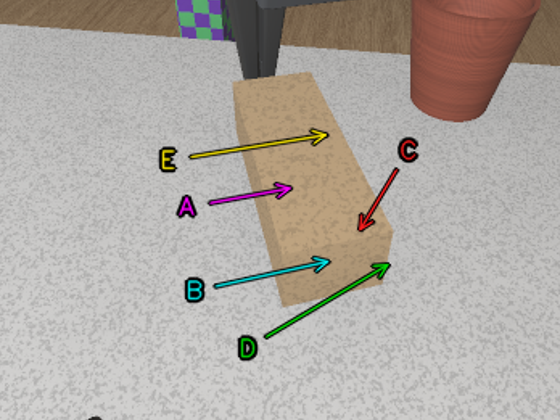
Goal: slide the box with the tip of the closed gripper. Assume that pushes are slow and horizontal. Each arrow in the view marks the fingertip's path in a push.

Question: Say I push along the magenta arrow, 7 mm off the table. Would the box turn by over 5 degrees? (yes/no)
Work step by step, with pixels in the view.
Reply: The push goes from (210, 203) to (289, 188).
In the view, it goes mostly right.
The center of mass is at (298, 171). Projected to the push's height, it's at (298, 188).
The push's line passes through the center of mass.
Pushing right, through the center of mass, slides it with almost no turn.
Answer: no
